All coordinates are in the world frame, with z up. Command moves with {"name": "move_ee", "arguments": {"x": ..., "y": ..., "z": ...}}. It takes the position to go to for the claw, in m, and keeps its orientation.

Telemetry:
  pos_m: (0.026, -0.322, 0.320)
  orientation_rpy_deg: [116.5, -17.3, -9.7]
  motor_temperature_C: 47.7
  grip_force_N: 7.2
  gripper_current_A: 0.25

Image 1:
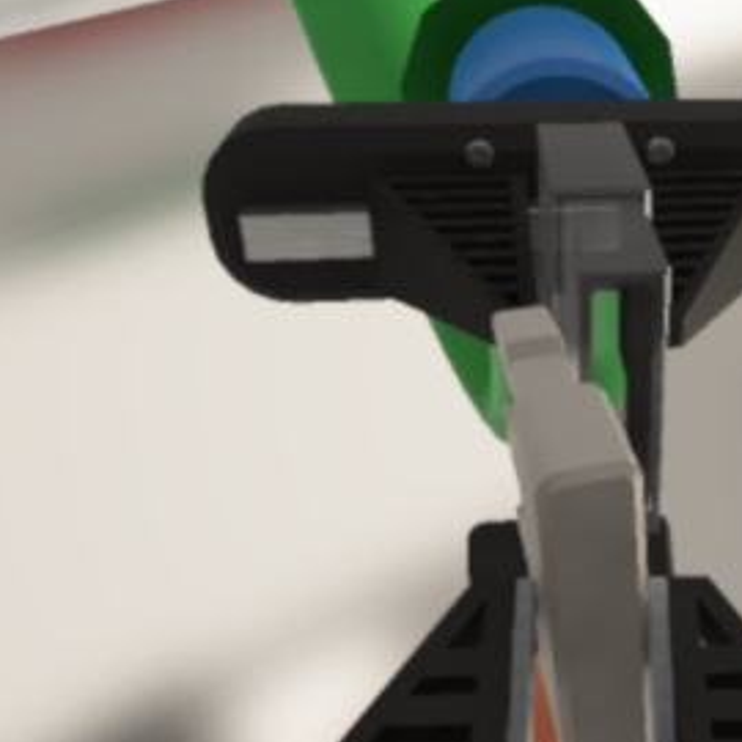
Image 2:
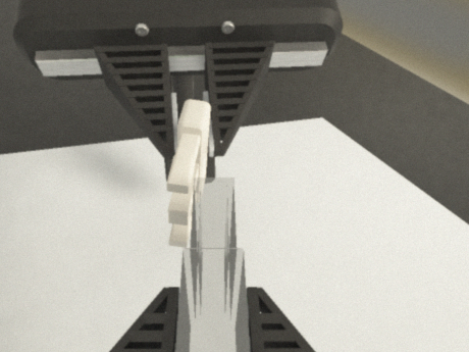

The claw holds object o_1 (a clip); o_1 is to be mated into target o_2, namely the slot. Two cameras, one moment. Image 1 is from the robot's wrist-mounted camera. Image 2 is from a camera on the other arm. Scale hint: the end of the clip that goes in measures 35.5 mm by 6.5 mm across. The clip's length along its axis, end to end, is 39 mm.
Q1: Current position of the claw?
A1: (0.026, -0.322, 0.320)
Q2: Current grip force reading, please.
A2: 7.2 N
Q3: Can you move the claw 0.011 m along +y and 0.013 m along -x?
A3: {"name": "move_ee", "arguments": {"x": 0.013, "y": -0.311, "z": 0.320}}
